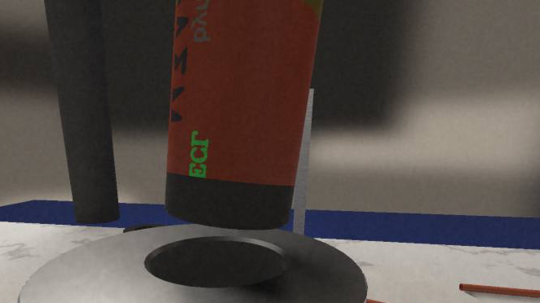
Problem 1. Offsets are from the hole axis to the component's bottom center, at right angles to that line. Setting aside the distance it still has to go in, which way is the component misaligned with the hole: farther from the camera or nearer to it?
Farther
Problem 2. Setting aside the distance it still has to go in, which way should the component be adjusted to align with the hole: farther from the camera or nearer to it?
Nearer
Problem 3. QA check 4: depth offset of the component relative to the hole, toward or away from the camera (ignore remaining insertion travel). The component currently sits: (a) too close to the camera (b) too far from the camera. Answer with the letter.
b
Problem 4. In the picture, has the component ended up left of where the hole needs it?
No
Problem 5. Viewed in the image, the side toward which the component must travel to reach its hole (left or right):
Left
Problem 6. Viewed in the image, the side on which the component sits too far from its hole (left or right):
Right
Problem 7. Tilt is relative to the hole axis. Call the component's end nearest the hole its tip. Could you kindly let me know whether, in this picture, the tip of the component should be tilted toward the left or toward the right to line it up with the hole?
The tip should be tilted toward the right.
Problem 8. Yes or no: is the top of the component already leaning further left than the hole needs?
no
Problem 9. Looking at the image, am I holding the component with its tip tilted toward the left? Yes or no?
Yes
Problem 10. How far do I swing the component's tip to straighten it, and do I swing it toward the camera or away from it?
3°, away from the camera
